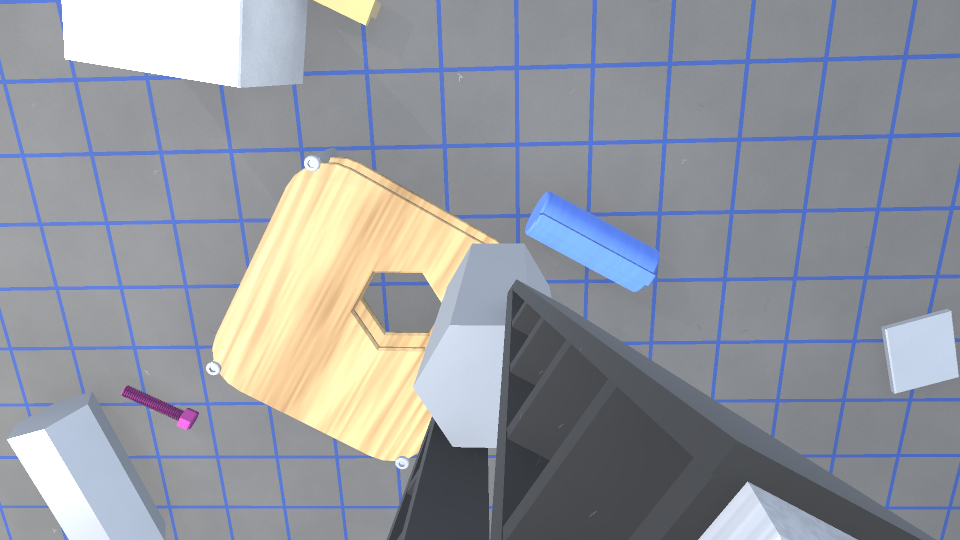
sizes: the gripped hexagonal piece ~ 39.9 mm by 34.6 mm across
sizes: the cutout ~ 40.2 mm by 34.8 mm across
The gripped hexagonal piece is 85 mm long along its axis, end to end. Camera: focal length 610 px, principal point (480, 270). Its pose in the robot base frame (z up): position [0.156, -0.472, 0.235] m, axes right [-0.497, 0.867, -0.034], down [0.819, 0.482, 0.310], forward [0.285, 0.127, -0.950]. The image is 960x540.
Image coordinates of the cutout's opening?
(400, 312)

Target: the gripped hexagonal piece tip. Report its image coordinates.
(498, 286)

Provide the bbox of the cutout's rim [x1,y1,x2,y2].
[355, 273, 444, 349]

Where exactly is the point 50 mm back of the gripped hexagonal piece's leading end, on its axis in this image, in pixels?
(494, 335)

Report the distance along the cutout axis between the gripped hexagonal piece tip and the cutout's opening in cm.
1.7 cm

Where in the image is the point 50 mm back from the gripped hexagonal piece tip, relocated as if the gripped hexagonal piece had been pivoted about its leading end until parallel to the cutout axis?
(497, 340)

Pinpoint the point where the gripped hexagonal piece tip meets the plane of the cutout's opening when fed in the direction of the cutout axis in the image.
(498, 272)

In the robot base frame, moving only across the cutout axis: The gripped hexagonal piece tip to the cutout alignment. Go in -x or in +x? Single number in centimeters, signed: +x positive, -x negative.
3.7

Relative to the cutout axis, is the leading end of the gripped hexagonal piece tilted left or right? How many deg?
right, 2°

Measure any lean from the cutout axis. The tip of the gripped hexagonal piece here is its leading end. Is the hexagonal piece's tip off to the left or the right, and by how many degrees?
The right, 2°

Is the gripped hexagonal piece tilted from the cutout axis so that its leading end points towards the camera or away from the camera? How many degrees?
away, 1°

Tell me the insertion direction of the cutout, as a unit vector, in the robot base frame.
[0.00, 0.00, -1.00]

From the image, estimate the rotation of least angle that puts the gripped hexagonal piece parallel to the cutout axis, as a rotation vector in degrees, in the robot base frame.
[-2, 1, 0]

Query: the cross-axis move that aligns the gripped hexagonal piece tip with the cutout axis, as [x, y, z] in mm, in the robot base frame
[36.7, -27.4, 0.0]

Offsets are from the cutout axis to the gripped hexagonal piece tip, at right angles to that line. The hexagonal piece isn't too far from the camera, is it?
No, it isn't.

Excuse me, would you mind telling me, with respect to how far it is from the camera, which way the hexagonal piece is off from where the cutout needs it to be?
Too near the camera
